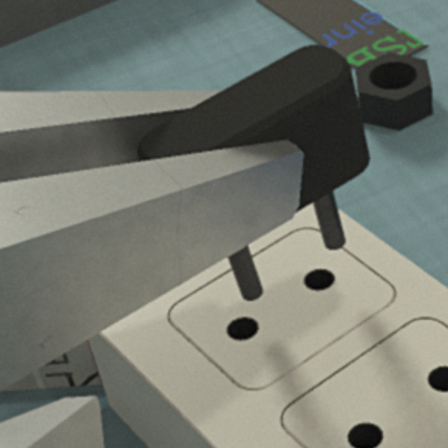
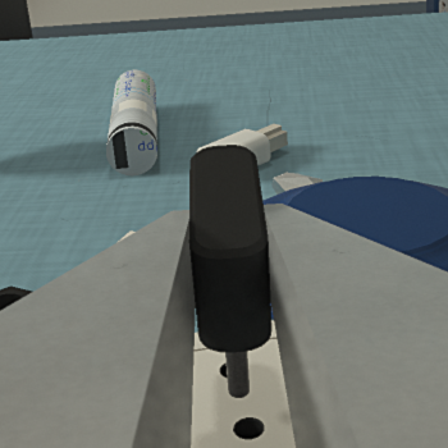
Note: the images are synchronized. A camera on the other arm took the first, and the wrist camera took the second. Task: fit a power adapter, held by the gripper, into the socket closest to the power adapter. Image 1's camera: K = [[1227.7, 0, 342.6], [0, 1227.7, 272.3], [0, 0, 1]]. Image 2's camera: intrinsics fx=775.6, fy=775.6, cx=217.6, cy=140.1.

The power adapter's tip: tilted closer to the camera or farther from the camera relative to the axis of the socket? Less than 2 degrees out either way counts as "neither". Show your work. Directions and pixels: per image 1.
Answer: Tip at (294, 268)
30 mm back along its center line: (259, 155)
If it were straight, that would be at (275, 145)
The difference has a component of 6.6 px closer to the camera
At about 3.53 px/mm, that's 6.6 / 3.53 = 1.9 mm
Its back end leans asin(1.9 / 30) = 4° that way, so its tip points farther from the camera
=> Farther
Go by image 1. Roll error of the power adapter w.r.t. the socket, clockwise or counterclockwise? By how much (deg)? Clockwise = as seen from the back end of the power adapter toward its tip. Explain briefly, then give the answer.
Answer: Across its tip, its midline runs from (243, 299) to (344, 238)
Matched to the socket, that would run from (247, 303) to (339, 234)
So it's rolled about 7° clockwise
=> Clockwise, 7 degrees
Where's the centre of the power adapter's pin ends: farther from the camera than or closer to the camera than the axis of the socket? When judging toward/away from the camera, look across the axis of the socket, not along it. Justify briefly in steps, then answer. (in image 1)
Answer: Image 1: tip at (294, 268), socket at (281, 303)
Image 2: tip at (236, 358), socket at (240, 397)
Let g be the gap along the axis, d the offset away from image 1's camera, and s the offset to the right in image 1
s ≈ 3.5 mm
In image 1 it looks 6.2 mm out along the axis: 0.71 g + 0.7 d - 0.01 s = 6.2
In image 2 it looks -0.1 mm across the axis (right is positive): -0.91 d + 0.42 s = -0.1
Solving: g = 7.1 mm, d = 1.7 mm
=> Farther
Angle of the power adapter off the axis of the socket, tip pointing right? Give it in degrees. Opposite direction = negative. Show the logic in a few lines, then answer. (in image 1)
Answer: Tip at (294, 268)
30 mm back along its center line: (259, 155)
If it were straight, that would be at (275, 145)
The difference has a component of 17.4 px left
At about 5.74 px/mm, that's 17.4 / 5.74 = 3.0 mm
Its back end leans asin(3.0 / 30) = 6° that way, so its tip points right
=> 6
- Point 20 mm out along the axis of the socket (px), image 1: (268, 227)
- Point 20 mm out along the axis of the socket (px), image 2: (233, 317)
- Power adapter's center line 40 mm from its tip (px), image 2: (225, 199)
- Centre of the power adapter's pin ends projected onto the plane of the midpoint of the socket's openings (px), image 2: (239, 385)
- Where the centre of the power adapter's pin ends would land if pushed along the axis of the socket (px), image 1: (298, 294)
